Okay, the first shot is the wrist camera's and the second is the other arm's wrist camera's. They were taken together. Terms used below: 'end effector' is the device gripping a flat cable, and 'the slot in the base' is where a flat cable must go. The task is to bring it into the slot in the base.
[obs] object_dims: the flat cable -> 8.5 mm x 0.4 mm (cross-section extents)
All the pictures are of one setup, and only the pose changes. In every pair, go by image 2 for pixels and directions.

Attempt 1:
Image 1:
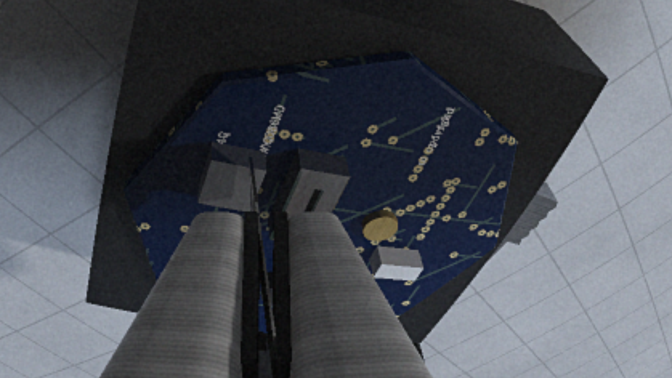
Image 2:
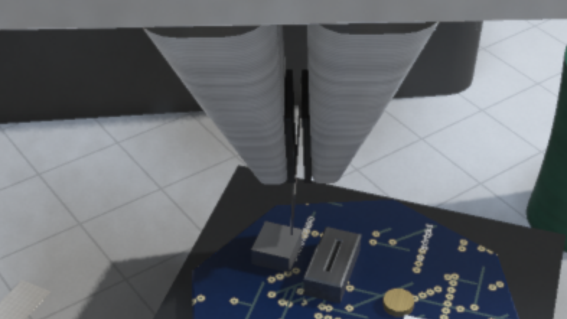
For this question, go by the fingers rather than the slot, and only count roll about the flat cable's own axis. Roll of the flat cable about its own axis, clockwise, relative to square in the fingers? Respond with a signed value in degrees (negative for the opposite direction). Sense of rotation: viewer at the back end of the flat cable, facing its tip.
-1
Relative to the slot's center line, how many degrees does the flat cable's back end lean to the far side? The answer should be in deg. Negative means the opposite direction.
7
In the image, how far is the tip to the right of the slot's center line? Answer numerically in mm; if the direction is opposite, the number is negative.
-8.8
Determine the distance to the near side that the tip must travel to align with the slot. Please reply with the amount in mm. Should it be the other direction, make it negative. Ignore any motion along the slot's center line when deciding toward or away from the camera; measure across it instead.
7.6
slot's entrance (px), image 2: (333, 254)
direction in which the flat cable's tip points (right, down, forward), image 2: [-0.07, 0.79, 0.61]

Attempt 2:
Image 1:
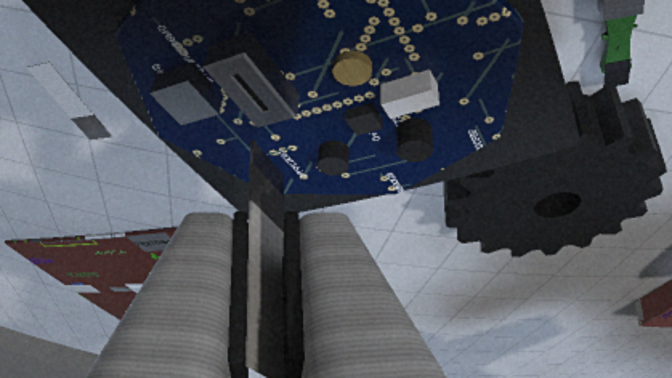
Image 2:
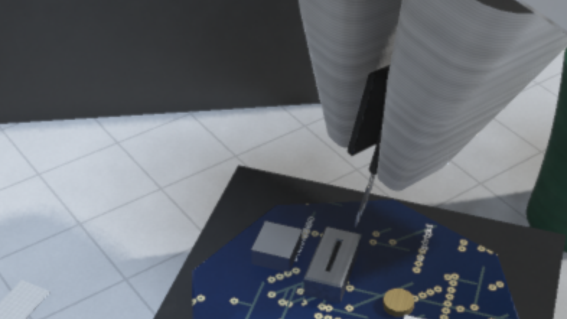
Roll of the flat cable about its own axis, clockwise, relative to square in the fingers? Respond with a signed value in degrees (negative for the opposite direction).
-29
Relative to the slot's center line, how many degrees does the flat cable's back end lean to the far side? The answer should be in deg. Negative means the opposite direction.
-2
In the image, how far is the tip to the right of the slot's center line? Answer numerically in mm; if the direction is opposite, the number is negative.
4.8
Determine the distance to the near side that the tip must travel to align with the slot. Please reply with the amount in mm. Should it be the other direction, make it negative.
-1.2
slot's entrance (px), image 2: (333, 254)
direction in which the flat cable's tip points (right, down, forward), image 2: [-0.18, 0.67, 0.72]

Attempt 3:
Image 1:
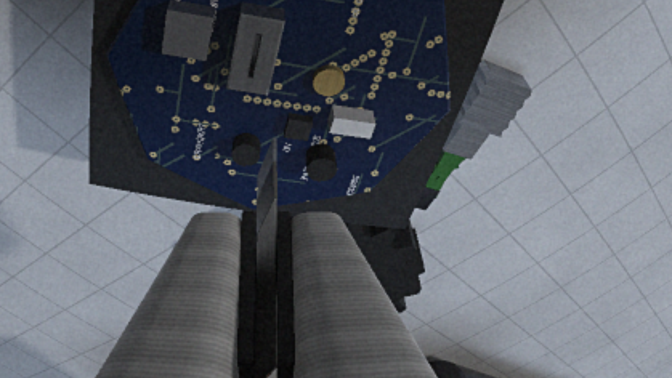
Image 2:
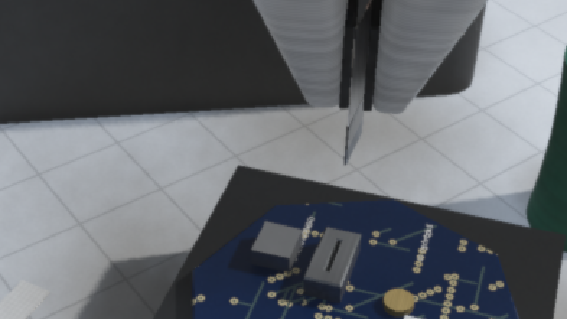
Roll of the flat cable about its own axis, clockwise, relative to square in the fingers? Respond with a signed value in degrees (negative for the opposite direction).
15
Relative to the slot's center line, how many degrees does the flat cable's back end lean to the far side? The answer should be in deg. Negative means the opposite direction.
-9
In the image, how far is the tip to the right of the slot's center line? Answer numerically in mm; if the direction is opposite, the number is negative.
2.3
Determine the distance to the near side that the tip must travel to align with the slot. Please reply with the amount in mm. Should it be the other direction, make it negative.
0.2
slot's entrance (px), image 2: (333, 254)
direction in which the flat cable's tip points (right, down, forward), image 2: [-0.02, 0.59, 0.81]
